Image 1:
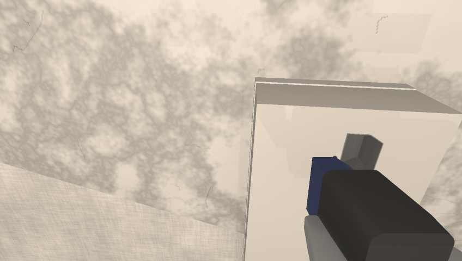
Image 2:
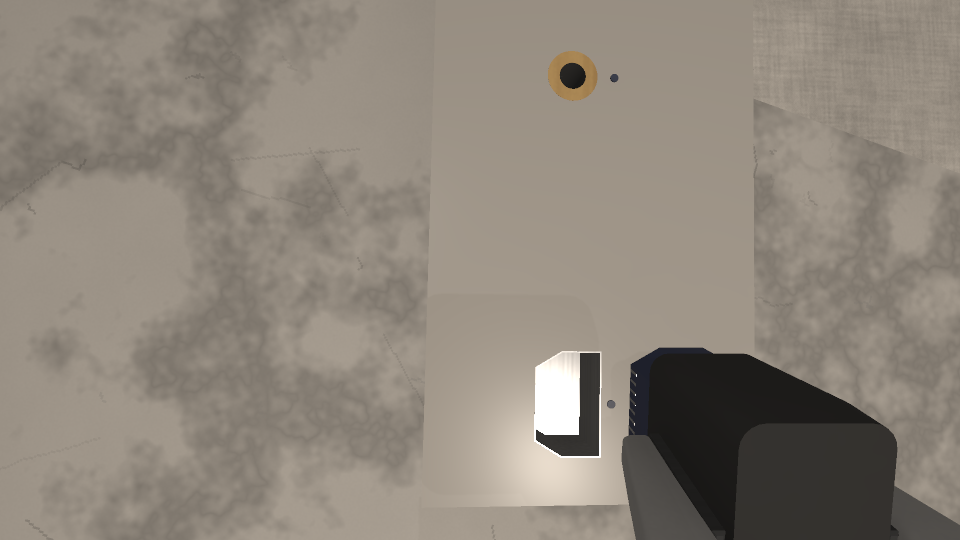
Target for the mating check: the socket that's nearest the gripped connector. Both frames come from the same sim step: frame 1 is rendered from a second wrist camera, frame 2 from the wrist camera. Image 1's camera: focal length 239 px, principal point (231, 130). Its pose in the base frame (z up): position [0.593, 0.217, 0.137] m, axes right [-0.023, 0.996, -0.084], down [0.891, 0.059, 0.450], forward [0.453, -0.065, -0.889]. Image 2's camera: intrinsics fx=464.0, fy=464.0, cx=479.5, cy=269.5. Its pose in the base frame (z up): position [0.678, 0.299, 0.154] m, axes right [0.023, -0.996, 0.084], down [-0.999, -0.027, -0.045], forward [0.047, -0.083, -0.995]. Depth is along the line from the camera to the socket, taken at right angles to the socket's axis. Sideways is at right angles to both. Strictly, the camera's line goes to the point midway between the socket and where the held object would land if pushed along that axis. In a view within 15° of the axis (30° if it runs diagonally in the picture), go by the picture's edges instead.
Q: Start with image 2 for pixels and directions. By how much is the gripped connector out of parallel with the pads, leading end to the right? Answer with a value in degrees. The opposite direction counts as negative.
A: 0

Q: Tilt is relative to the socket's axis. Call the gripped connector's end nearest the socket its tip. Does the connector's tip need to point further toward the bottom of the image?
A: Yes

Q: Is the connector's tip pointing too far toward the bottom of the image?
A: No

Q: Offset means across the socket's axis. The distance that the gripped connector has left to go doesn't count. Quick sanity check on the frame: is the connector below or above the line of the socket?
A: Above

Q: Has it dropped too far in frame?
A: No

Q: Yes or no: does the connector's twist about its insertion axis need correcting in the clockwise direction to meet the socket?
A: Yes

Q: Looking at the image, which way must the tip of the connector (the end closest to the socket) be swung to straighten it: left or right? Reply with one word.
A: left

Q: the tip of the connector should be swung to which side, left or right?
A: left

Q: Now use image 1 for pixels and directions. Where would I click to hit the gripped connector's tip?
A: (327, 183)

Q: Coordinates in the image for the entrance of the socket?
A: (358, 159)

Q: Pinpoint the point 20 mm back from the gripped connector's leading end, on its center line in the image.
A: (350, 216)

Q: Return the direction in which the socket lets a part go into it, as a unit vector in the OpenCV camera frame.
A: [0.08, -0.45, 0.89]

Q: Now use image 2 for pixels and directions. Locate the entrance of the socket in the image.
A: (568, 404)

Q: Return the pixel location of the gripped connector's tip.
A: (664, 402)

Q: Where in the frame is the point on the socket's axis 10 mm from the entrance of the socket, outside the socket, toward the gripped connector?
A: (580, 415)

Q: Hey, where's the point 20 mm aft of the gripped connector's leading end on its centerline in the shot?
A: (710, 446)

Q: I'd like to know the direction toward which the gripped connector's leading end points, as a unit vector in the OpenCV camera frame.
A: [0.00, -0.10, 1.00]

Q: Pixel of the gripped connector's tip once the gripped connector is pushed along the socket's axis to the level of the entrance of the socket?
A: (636, 388)

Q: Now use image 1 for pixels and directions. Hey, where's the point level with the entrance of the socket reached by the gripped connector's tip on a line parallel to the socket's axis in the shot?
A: (318, 163)
